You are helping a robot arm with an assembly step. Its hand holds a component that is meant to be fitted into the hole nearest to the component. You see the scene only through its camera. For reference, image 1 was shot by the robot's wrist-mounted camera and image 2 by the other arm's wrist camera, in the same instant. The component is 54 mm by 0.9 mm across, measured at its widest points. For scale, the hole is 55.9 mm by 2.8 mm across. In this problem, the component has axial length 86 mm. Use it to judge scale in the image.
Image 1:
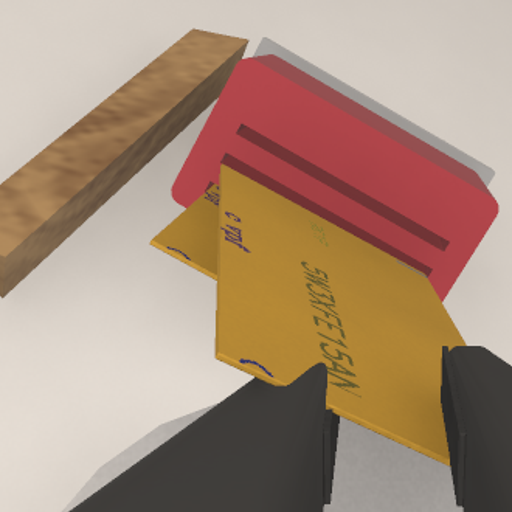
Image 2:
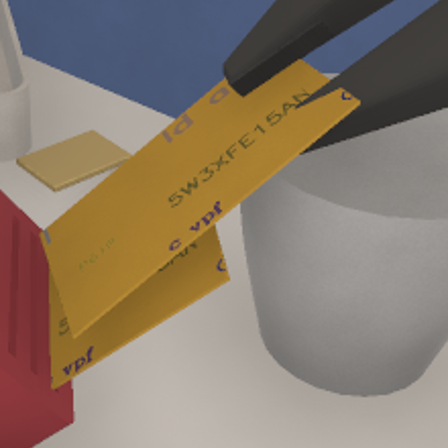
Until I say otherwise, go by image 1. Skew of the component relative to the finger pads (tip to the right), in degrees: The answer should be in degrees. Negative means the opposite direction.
-10
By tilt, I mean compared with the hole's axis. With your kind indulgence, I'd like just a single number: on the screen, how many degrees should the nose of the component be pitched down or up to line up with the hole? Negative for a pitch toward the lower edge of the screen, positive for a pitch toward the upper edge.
-6°
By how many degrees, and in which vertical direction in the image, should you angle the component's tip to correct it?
6° down
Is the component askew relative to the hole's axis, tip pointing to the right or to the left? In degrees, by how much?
left, 10°
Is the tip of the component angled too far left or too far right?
Too far left
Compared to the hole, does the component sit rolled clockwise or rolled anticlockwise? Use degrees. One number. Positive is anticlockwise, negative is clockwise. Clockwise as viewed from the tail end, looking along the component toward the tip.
-2
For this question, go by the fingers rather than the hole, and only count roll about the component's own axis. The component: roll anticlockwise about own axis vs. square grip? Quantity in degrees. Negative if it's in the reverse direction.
-32
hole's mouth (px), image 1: (327, 216)
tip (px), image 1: (327, 222)
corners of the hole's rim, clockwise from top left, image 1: (225, 152), (433, 269), (427, 279), (220, 162)
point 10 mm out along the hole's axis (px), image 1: (325, 226)
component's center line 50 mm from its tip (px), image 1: (360, 319)
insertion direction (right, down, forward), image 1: [0.02, -0.23, 0.97]
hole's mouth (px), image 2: (33, 297)
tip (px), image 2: (54, 281)
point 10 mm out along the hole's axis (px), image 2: (63, 277)
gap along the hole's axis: 7.4 mm
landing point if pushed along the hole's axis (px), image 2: (33, 296)
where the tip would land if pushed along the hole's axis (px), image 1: (329, 215)
